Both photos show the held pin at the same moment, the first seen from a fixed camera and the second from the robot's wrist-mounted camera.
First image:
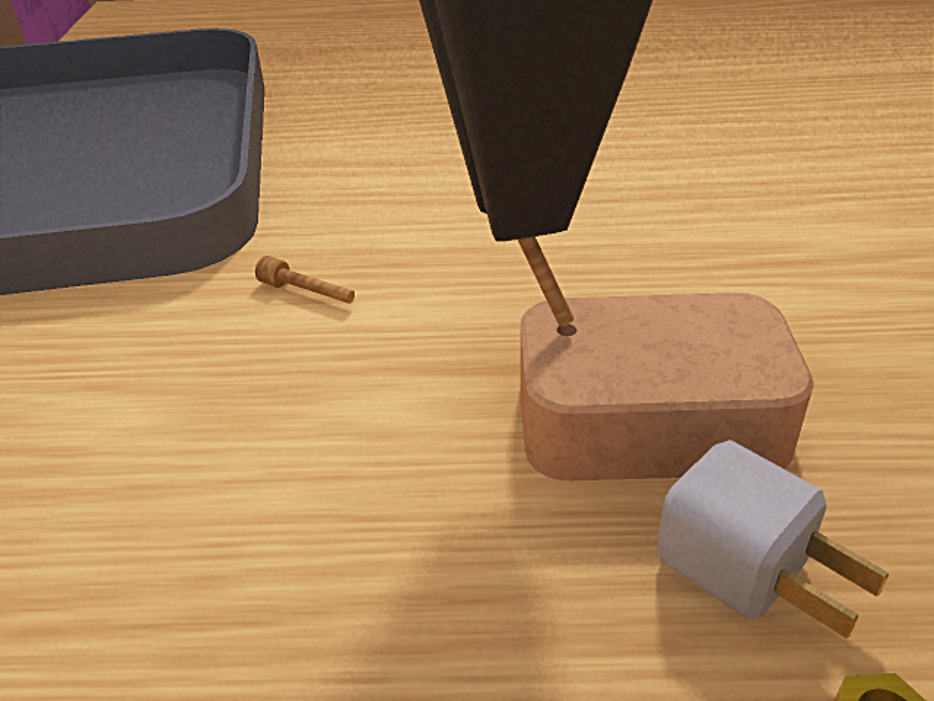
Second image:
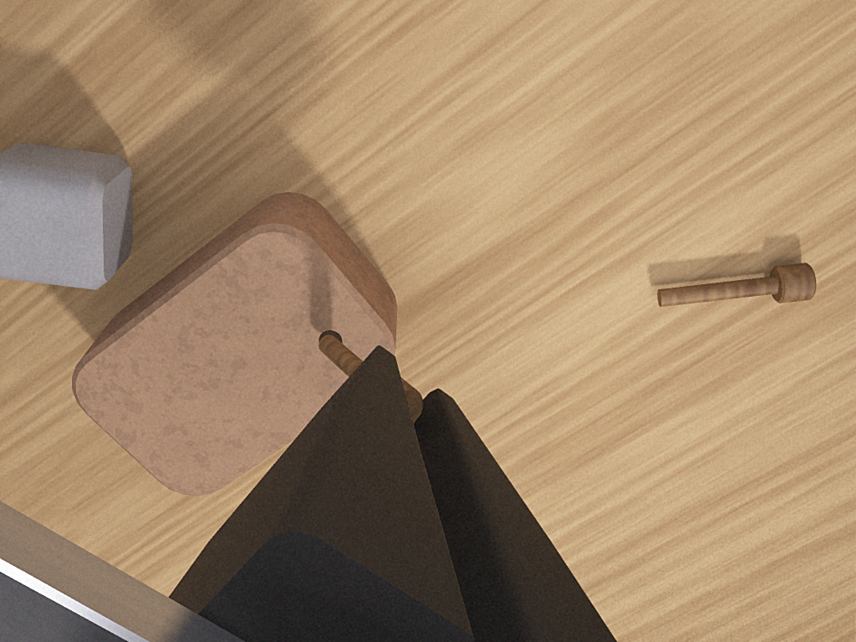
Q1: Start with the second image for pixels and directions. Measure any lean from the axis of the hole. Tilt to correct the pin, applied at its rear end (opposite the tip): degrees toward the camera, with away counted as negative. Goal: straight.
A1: -10°
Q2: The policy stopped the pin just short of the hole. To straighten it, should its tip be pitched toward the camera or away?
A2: Its tip should be pitched toward the camera.
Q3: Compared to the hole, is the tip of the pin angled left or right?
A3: Left.
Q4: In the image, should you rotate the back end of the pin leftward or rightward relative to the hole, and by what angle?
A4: Leftward, 26°
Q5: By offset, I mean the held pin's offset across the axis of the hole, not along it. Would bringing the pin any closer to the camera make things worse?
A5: Yes
